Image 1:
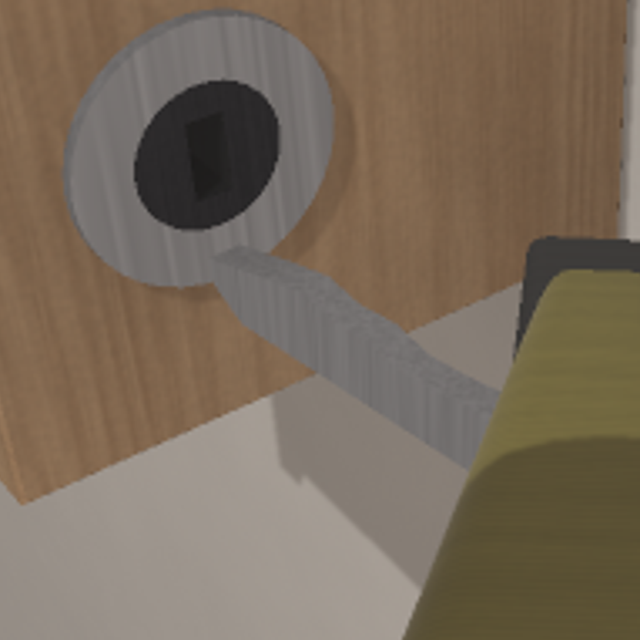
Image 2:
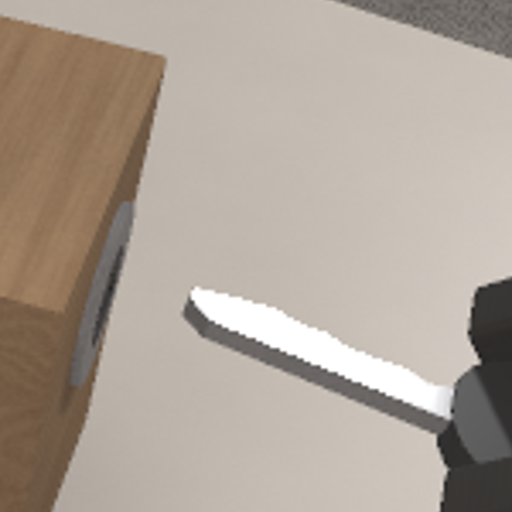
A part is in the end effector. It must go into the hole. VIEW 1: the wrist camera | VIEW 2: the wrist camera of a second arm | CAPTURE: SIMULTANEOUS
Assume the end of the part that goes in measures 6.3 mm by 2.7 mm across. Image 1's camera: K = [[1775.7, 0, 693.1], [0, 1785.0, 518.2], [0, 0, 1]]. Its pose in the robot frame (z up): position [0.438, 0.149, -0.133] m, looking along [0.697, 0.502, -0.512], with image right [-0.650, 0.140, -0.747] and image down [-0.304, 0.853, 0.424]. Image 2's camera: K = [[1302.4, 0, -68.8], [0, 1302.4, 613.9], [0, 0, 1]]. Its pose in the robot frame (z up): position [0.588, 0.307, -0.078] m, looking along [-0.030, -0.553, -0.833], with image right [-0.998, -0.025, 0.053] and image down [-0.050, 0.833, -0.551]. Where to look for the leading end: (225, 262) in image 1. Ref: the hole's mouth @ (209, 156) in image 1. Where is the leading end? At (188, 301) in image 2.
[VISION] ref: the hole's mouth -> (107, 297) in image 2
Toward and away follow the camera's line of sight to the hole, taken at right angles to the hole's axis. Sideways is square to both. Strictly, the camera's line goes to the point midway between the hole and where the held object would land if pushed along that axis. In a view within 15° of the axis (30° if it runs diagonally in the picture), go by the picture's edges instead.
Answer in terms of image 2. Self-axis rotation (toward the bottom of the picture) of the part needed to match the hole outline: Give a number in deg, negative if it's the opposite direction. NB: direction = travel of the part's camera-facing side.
3
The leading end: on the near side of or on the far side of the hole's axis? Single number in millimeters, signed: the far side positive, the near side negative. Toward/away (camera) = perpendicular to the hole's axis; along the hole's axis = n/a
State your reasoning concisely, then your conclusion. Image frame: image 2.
Image 2: leading end at (188, 301), hole at (107, 297)
Image 1: leading end at (225, 262), hole at (209, 156)
Let g be the gap along the axis, d the offset away from image 2's camera, and s the offset downward in image 2
s ≈ -1.9 mm
In image 2 it looks 9.1 mm out along the axis: 1.0 g + 0.08 d = 9.1
In image 1 it looks 5.0 mm across the axis (down is positive): -0.97 d - 0.23 s = 5.0
Solving: g = 9.5 mm, d = -4.7 mm
Answer: -4.7
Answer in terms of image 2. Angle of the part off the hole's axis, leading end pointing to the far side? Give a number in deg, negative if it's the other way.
-6
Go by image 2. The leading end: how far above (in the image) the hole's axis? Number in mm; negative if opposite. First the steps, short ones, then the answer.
Leading end at (188, 301), hole at (107, 297)
Gap along the axis ≈ 9.5 mm
Pushed straight in, it lands at (108, 279)
Its miss has a component of 17.0 px toward the top of the picture
Scale that way ≈ 8.75 px/mm
Offset = 17.0 / 8.75 = 1.9 mm
Answer: 1.9
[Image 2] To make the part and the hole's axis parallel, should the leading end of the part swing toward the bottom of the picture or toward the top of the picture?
down
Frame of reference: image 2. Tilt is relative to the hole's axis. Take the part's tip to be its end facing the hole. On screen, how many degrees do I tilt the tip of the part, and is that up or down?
7°, down
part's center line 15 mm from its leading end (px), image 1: (369, 353)
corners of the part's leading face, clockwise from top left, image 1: (209, 258), (239, 244), (241, 266), (211, 280)
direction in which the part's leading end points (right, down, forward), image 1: [-0.77, -0.48, 0.42]
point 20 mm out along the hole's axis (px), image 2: (269, 341)
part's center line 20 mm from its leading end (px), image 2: (347, 368)
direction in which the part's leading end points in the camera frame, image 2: [-0.92, -0.39, 0.01]
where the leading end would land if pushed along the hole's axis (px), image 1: (158, 202)
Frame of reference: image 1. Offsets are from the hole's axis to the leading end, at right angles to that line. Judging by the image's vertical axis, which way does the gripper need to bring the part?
Up
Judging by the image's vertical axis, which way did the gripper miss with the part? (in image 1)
Down
